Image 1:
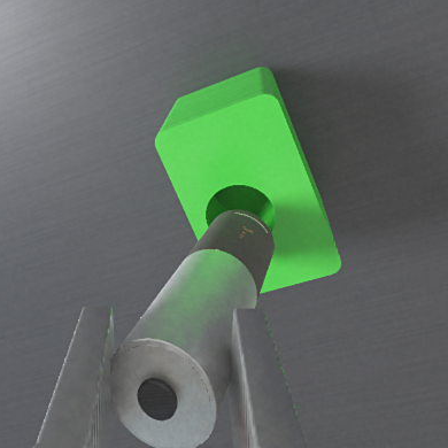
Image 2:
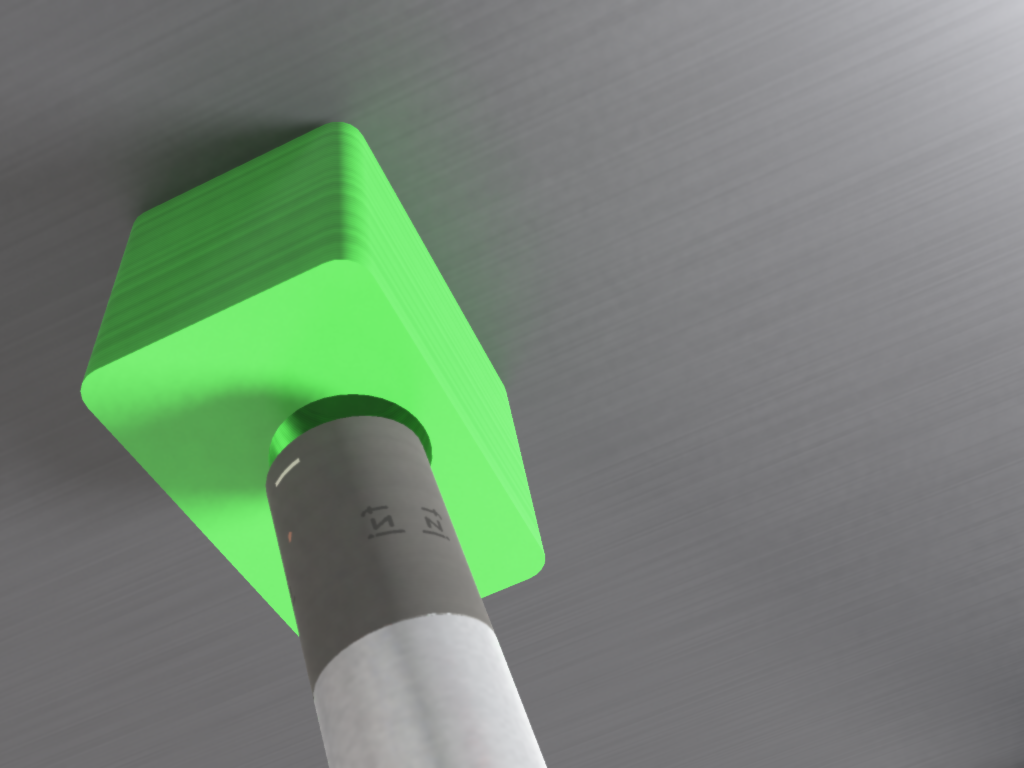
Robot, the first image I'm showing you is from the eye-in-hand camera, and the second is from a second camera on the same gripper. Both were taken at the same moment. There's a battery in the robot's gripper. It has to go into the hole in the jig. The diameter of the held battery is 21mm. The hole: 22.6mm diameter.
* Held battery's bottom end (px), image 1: [240, 241]
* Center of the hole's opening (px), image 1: [240, 216]
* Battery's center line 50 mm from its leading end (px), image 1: [192, 332]
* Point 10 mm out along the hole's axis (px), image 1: [239, 232]
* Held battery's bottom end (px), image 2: [346, 472]
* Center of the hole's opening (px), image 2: [351, 459]
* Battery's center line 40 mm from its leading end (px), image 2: [430, 747]
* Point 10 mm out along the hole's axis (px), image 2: [353, 508]
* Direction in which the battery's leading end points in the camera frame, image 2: [-0.33, -0.67, 0.67]
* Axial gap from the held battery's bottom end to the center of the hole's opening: 7.9 mm
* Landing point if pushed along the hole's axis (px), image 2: [345, 434]
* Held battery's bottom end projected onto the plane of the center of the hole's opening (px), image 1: [240, 229]
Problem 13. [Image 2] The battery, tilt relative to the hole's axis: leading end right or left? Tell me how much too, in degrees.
Left, 11.5°
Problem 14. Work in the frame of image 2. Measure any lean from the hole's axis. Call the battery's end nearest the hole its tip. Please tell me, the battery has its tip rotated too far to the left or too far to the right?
Too far to the left.
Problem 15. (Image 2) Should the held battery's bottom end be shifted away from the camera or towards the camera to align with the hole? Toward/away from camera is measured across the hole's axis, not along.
Away
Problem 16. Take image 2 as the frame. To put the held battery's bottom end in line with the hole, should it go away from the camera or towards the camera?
Away
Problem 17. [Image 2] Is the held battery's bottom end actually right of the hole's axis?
No
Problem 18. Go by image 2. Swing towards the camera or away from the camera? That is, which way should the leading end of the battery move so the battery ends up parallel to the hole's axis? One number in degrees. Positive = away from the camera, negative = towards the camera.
+7.0
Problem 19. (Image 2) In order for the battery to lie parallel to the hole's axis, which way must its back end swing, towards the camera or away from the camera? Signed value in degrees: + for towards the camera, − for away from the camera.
+7.0
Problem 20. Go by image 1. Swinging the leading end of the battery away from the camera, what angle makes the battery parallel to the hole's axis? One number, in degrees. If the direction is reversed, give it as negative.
-7.9
